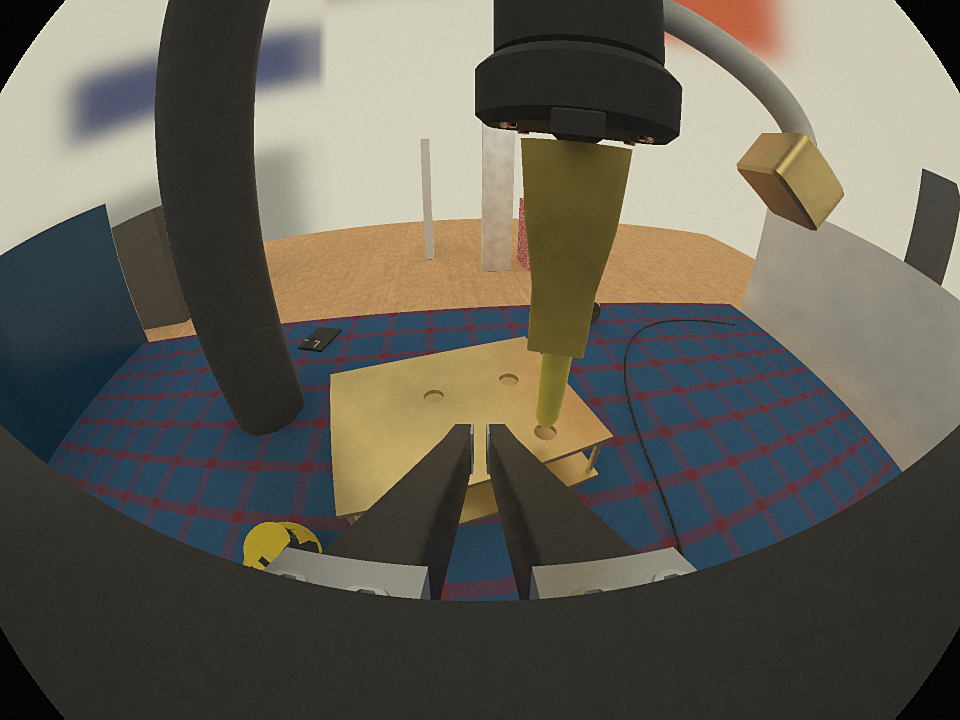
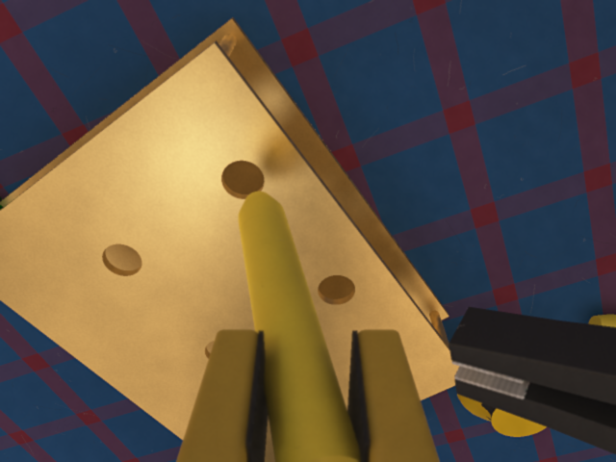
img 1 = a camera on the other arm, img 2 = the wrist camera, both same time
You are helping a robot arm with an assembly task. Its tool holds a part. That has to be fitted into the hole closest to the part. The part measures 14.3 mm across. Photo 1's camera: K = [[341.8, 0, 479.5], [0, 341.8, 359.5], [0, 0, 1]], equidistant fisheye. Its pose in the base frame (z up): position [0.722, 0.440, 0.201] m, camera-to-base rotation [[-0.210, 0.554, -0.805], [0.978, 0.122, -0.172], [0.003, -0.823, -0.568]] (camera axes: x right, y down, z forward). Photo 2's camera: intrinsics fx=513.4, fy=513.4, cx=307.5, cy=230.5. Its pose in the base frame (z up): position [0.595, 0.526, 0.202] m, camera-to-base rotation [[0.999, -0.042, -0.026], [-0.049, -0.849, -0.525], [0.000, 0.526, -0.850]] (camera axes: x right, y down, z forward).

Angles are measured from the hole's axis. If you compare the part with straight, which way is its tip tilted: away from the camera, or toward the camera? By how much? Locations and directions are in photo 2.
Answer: Away from the camera, 3 degrees
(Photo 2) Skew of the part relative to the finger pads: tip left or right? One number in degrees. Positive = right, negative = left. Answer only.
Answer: -11
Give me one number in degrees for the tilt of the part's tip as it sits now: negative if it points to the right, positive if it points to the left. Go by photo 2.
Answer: +11°
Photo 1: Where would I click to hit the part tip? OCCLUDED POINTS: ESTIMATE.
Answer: (545, 421)
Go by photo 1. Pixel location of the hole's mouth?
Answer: (545, 431)
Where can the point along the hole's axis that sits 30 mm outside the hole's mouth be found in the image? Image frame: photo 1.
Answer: (552, 396)
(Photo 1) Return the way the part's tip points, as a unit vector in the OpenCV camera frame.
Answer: [0.05, 0.70, 0.71]
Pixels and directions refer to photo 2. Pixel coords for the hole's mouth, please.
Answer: (242, 180)
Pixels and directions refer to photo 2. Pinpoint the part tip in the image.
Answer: (258, 204)
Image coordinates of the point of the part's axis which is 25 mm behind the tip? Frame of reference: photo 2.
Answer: (268, 246)
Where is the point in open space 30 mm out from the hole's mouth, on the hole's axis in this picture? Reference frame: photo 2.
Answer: (231, 225)
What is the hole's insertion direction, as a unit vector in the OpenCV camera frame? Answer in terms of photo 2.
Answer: [0.00, -0.53, 0.85]
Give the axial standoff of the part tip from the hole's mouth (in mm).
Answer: 15.0
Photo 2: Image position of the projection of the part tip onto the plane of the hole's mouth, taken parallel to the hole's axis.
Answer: (262, 182)
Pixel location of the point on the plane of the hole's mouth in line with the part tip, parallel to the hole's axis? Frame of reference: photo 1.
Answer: (542, 438)
